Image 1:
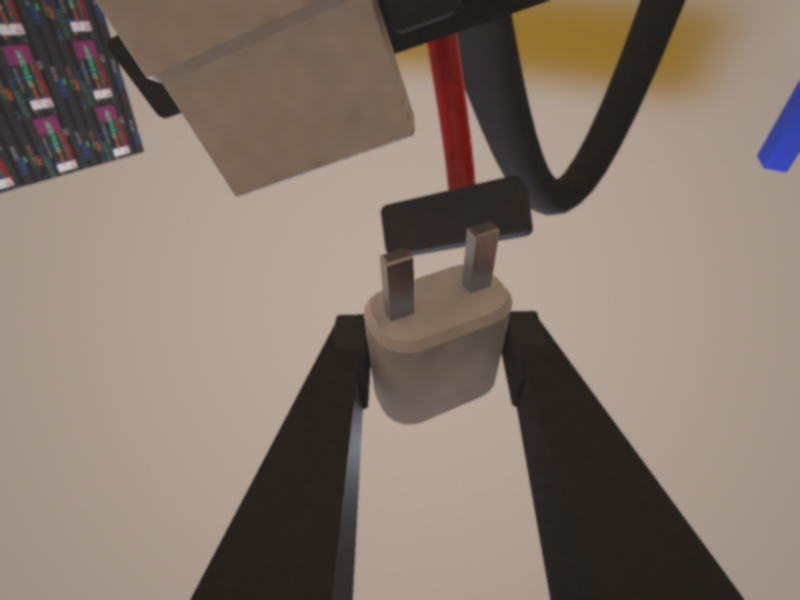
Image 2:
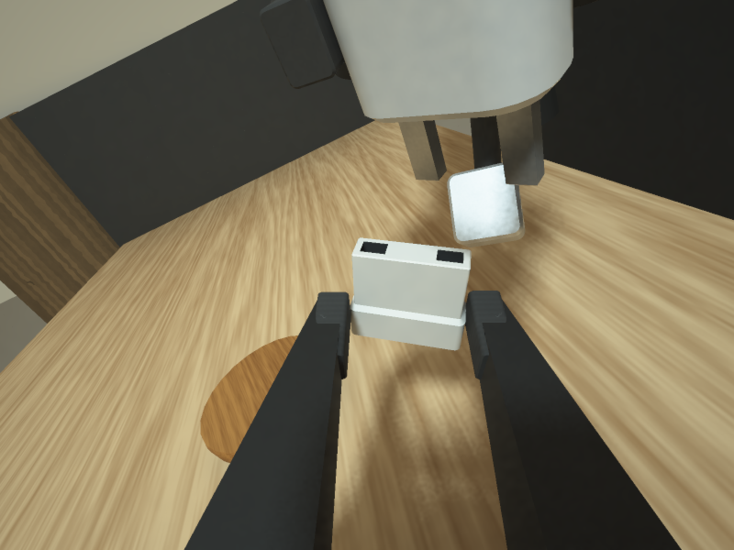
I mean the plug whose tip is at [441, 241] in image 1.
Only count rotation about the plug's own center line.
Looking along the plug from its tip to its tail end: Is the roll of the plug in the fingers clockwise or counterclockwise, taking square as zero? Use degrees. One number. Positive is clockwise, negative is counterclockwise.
-24.3

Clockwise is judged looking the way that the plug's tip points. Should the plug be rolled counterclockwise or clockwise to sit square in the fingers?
counterclockwise

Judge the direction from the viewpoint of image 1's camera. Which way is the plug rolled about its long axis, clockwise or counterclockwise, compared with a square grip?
counterclockwise
